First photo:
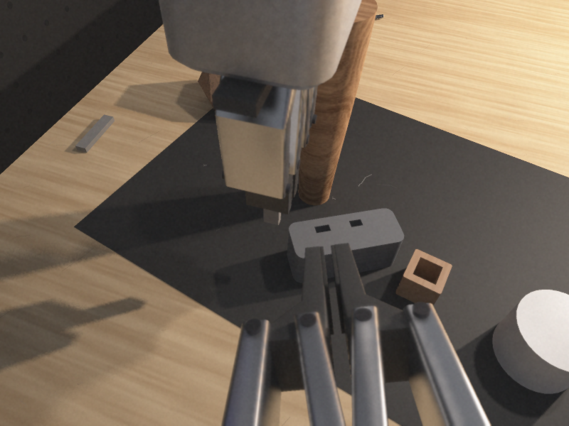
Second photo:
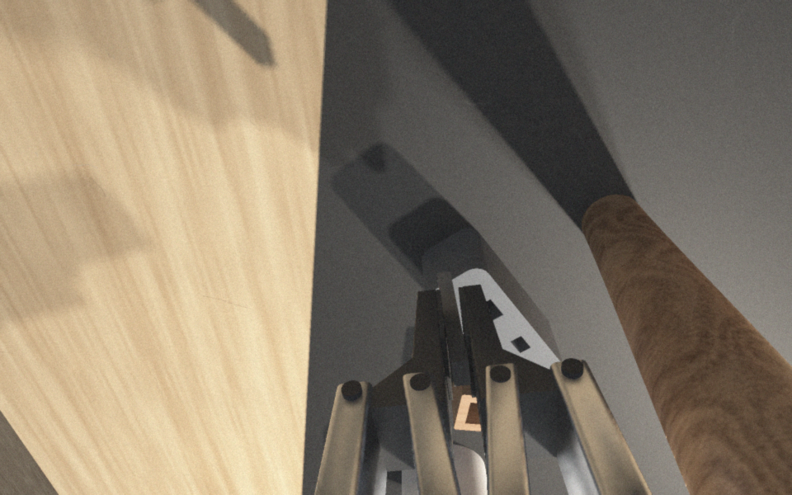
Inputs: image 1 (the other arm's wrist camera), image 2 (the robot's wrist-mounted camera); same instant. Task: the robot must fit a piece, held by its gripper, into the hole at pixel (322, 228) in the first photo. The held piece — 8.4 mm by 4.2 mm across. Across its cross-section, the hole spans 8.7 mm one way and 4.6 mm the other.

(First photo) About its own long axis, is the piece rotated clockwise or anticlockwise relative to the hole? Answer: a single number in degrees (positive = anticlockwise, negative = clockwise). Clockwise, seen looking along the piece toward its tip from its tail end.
-29
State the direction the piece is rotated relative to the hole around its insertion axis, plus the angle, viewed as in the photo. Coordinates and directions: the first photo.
clockwise, 29°
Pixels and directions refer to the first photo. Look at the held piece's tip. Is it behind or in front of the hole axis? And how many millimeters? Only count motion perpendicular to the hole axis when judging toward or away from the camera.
In front, 10.2 mm
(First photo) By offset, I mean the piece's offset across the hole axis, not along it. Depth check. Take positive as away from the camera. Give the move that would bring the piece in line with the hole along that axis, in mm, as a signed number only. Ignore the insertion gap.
+10.2
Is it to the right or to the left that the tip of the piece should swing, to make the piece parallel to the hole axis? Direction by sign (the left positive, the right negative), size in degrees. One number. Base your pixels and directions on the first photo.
1
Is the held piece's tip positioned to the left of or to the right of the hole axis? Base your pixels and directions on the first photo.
Left
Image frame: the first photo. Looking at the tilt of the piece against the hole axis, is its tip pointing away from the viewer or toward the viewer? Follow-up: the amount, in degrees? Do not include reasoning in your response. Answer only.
Toward, 2 degrees
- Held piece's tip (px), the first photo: (272, 220)
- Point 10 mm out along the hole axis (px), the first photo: (324, 218)
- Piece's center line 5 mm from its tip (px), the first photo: (272, 214)
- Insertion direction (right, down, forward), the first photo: [-0.03, 0.63, 0.78]
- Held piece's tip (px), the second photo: (444, 283)
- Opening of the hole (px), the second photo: (491, 310)
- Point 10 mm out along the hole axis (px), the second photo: (495, 328)
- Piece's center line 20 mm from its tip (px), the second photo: (452, 324)
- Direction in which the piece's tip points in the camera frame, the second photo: [-0.03, -0.52, 0.85]
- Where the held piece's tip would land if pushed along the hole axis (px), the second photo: (441, 254)
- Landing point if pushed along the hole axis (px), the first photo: (271, 237)
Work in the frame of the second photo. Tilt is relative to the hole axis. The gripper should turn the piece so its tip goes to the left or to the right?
So the tip goes to the right.
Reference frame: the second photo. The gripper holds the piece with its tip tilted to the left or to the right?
The tip is tilted to the left.
